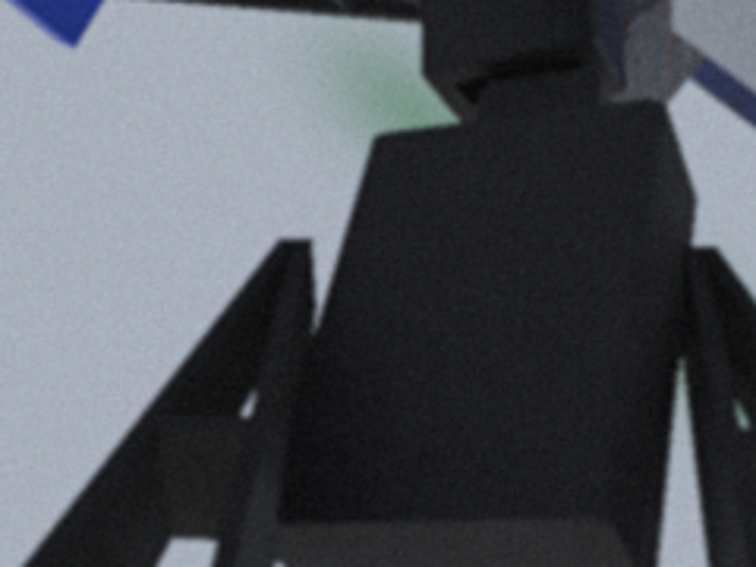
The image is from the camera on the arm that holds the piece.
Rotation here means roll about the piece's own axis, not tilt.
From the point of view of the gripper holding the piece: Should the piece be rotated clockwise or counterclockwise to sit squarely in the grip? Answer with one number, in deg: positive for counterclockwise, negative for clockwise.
-19.4

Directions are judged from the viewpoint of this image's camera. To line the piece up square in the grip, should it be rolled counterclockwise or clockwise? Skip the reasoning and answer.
Clockwise

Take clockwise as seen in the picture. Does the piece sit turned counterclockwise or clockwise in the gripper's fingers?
Counterclockwise
